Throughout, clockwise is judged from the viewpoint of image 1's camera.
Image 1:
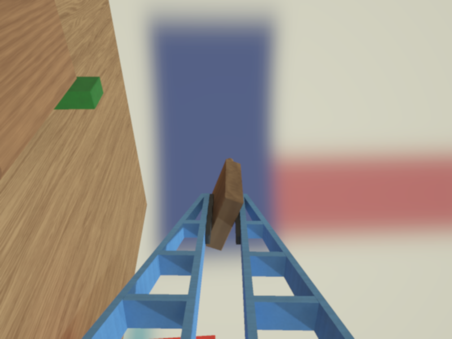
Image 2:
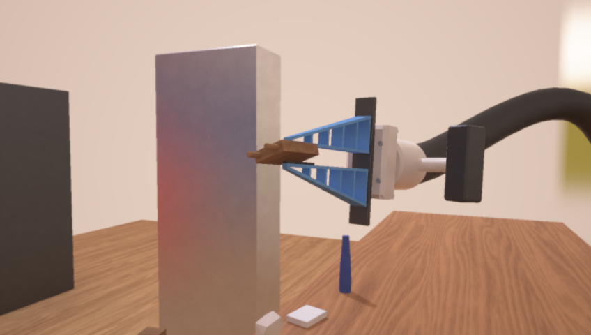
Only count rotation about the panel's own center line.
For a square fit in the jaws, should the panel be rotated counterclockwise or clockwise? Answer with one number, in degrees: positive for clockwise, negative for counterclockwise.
-20

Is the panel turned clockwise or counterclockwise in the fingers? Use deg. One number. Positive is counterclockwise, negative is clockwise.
-20
